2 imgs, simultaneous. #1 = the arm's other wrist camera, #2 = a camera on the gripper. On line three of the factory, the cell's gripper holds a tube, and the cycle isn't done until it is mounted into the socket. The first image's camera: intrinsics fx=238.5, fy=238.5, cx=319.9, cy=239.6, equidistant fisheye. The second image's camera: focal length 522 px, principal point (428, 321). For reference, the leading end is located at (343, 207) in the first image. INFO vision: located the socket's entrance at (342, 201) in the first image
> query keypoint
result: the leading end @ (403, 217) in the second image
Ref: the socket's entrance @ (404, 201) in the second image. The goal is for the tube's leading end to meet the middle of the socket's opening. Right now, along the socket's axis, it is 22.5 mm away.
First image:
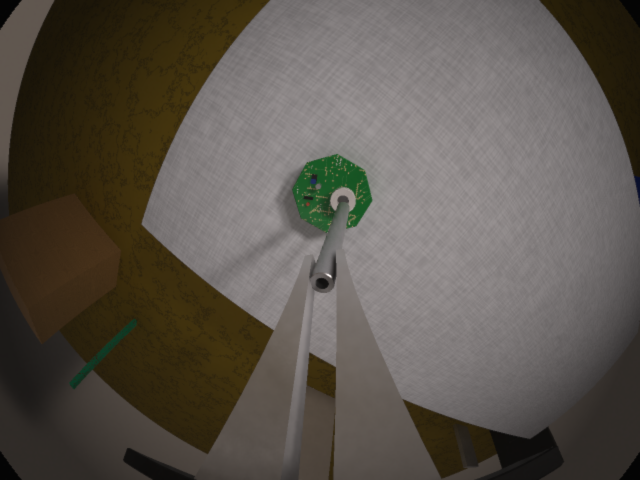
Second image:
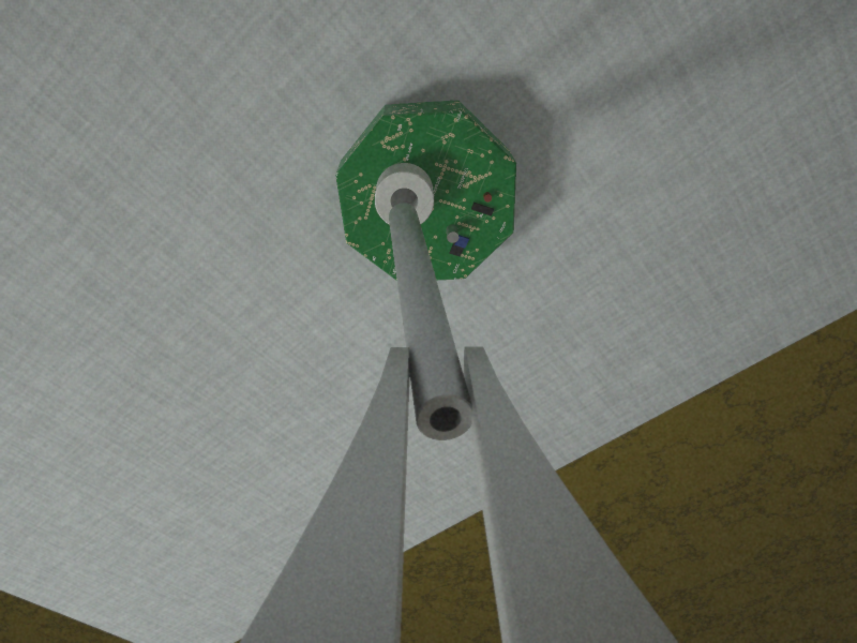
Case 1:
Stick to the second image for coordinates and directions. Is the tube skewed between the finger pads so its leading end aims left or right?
left
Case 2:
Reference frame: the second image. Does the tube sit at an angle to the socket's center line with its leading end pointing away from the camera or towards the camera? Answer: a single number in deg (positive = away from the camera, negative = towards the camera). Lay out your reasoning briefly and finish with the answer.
Leading end at (403, 217)
50 mm back along its center line: (414, 269)
If it were straight, that would be at (401, 280)
The difference has a component of 10.1 px towards the camera
At about 2.86 px/mm, that's 10.1 / 2.86 = 3.5 mm
Its rear end leans asin(3.5 / 50) = 4° that way, so its leading end points away from the camera
Final answer: +4
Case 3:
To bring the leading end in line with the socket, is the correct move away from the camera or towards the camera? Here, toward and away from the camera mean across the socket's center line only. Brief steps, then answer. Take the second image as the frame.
Leading end at (403, 217), socket at (404, 201)
Gap along the axis ≈ 22.5 mm
Pushed straight in, it lands at (403, 196)
Its miss has a component of 5.0 px towards the camera
Scale that way ≈ 2.25 px/mm
Offset = 5.0 / 2.25 = 2.2 mm
Final answer: away
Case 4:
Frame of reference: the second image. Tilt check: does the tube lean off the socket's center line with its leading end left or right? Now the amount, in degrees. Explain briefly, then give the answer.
Leading end at (403, 217)
50 mm back along its center line: (414, 269)
If it were straight, that would be at (401, 280)
The difference has a component of 12.3 px right
At about 3.24 px/mm, that's 12.3 / 3.24 = 3.8 mm
Its rear end leans asin(3.8 / 50) = 4° that way, so its leading end points left
Final answer: 4° left
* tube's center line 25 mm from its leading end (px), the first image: (340, 216)
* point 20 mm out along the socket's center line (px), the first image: (342, 205)
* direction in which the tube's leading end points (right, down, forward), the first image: [0.17, -0.41, 0.90]
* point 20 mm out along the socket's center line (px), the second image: (403, 219)
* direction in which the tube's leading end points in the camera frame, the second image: [-0.11, -0.50, 0.86]
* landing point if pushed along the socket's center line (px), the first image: (343, 203)
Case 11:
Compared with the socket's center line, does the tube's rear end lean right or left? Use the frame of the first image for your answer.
left
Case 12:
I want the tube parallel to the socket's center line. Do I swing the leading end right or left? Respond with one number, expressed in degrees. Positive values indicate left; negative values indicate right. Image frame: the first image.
+4
